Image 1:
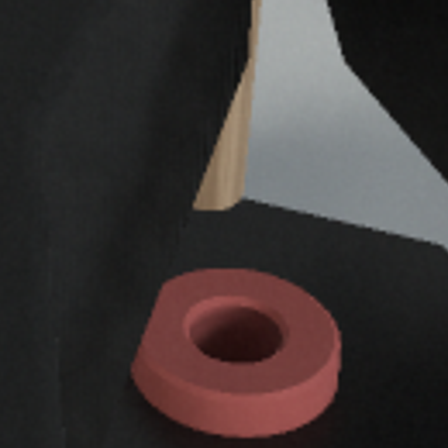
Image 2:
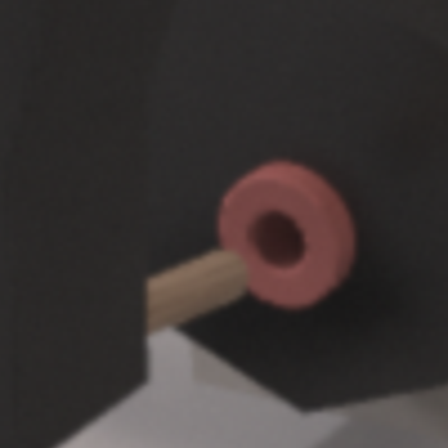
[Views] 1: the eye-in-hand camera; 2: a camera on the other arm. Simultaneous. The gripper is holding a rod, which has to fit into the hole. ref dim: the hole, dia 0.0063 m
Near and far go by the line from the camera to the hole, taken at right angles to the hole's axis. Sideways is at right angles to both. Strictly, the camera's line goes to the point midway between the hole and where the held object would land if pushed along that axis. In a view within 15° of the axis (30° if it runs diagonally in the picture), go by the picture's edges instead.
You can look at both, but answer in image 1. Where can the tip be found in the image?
x=207, y=184
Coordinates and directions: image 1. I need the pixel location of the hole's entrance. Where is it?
x=236, y=328
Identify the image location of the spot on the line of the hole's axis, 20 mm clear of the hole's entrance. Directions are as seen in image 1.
x=250, y=78
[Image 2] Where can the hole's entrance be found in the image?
x=277, y=242
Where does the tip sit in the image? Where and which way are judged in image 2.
x=227, y=274
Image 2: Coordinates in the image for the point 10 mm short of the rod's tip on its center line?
x=169, y=299
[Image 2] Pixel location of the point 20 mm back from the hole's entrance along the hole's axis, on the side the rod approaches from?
x=167, y=319
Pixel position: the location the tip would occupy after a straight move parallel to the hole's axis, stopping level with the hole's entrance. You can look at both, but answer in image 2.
x=299, y=223
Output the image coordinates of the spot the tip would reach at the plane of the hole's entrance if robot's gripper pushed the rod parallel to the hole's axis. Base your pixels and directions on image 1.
x=199, y=352
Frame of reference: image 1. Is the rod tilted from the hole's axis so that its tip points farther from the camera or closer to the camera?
Farther
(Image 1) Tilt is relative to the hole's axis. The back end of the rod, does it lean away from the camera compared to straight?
No
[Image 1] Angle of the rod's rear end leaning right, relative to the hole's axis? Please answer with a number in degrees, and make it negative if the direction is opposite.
1
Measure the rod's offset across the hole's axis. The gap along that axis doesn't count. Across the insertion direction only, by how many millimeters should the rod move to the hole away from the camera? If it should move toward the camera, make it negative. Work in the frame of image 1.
+2.9 mm
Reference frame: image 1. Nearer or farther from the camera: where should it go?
farther
